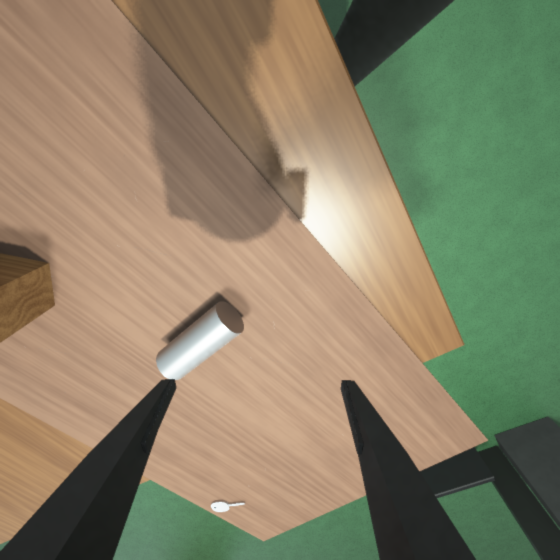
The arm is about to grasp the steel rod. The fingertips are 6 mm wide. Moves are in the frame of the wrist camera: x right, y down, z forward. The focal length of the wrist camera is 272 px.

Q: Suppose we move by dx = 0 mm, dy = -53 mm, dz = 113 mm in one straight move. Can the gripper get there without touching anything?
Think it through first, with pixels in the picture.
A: Path of the gripper's tip: (258, 383) to (269, 270)
Height above the table: 149 mm to 23 mm
Nothing is in the way.
Answer: Yes

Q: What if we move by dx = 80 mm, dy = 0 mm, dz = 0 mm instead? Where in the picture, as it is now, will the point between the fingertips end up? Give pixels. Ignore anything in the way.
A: (441, 383)

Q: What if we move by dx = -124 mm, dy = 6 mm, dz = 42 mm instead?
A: (55, 366)

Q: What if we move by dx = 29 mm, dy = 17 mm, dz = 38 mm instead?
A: (314, 388)

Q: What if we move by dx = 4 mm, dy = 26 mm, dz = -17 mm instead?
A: (265, 471)

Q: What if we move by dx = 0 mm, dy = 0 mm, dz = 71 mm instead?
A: (266, 344)

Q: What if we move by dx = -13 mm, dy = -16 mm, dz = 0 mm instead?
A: (229, 346)

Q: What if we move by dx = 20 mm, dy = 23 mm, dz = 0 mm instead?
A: (303, 435)

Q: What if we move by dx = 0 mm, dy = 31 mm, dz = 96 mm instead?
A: (268, 376)
